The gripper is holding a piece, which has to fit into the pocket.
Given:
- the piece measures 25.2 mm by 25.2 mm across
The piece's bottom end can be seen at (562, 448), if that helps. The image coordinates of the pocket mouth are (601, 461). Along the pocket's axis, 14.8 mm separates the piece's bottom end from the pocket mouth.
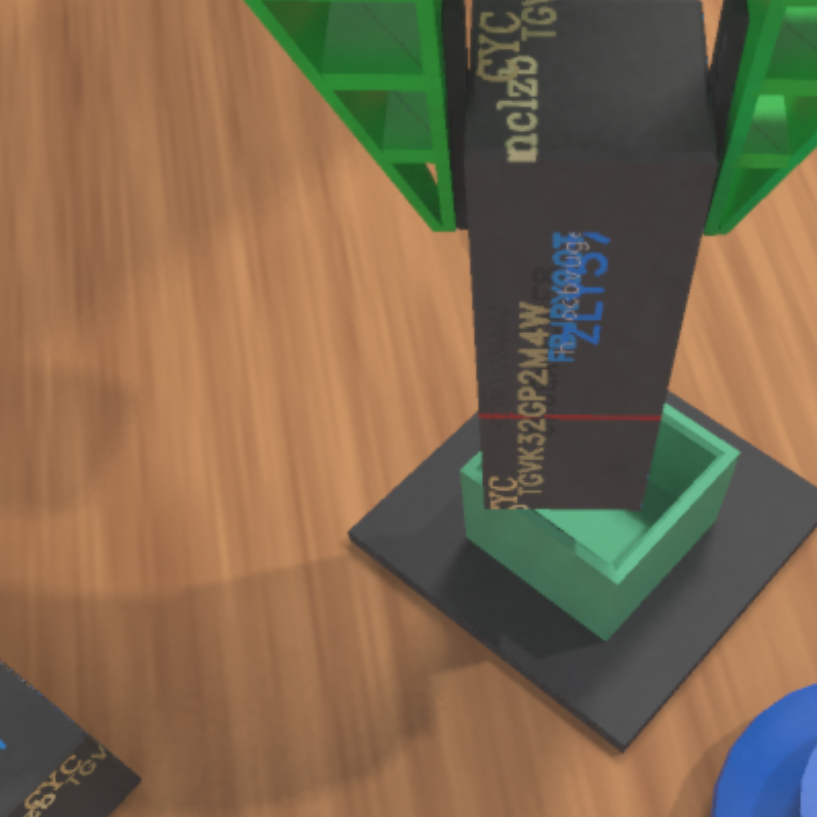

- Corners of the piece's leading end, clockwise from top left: (492, 390), (631, 392), (635, 509), (488, 507)
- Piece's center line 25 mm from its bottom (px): (570, 334)
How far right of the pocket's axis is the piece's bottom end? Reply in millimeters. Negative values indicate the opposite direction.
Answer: -7.0
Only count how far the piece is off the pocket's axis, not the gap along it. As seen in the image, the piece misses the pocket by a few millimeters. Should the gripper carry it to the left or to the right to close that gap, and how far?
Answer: To the right, 7.0 mm
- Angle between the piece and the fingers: 0°
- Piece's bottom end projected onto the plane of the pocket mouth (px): (558, 500)
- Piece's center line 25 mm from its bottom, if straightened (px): (570, 334)
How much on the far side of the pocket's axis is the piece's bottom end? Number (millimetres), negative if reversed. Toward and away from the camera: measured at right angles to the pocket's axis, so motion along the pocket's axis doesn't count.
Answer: -9.4
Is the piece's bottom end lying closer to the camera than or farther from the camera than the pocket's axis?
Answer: Closer
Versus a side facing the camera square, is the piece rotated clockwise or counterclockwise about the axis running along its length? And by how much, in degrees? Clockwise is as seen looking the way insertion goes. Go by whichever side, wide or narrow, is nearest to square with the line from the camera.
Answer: 4° counterclockwise
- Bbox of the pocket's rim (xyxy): [482, 367, 718, 564]
